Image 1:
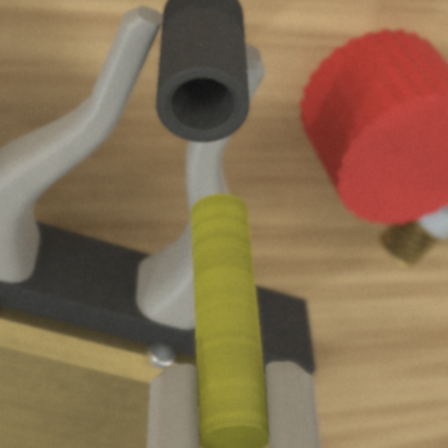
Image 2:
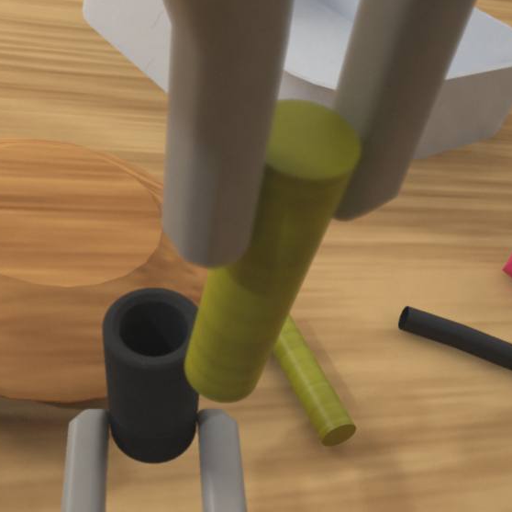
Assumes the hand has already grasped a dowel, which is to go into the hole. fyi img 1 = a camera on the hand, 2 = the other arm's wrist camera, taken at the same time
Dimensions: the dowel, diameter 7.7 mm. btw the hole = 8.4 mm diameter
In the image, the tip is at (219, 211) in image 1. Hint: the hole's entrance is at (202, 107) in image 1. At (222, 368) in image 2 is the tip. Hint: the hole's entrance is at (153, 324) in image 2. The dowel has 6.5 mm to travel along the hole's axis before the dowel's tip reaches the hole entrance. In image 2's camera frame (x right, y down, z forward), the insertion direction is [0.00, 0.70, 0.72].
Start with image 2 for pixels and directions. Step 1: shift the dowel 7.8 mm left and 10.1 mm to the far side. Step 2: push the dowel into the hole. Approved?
No. Tilt the dowel's rear end 6 degrees left and 6 degrees to the far side, pivoting on its tip. Then make that move, and guide it straight in.
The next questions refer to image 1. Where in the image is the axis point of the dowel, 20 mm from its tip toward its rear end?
(228, 343)
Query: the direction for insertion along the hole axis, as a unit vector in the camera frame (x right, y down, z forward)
[-0.01, -0.64, 0.76]
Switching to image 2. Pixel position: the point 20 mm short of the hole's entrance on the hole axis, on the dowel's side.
(153, 199)
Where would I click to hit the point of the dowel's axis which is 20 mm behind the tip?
(264, 248)
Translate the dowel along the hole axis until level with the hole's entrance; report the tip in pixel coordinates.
(217, 402)
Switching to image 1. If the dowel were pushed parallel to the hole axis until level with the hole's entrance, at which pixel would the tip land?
(218, 180)
